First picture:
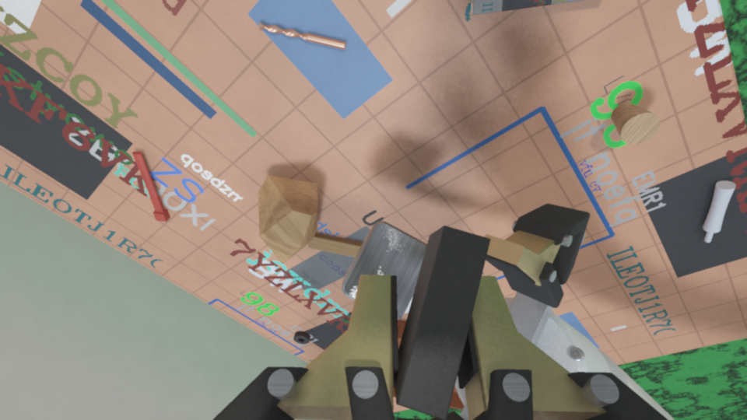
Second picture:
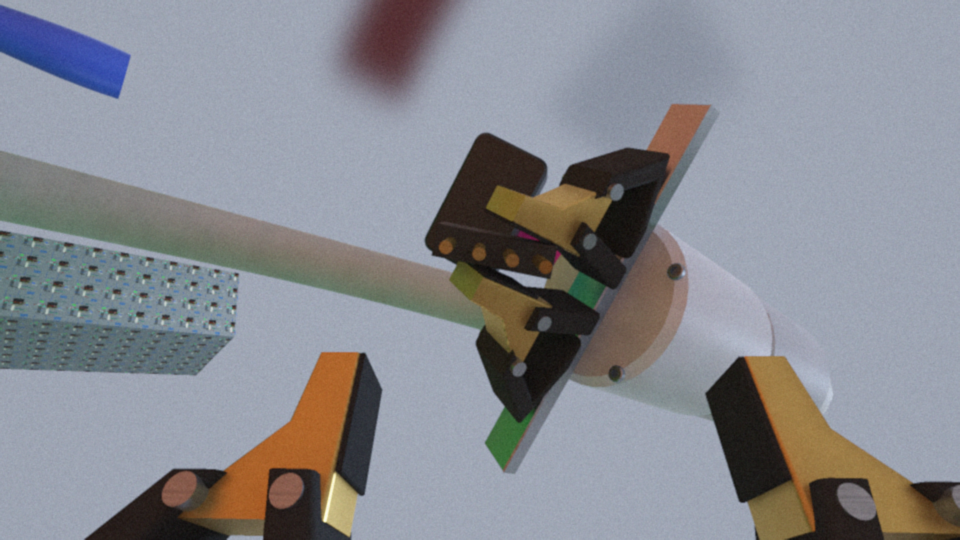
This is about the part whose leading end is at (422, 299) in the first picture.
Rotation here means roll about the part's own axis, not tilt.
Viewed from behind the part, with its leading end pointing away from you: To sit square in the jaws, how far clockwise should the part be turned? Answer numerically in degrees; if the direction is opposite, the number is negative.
-16
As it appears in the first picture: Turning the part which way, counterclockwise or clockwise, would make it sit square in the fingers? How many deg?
16° counterclockwise
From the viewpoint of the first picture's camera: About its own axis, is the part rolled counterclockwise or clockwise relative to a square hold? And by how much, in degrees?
16° clockwise
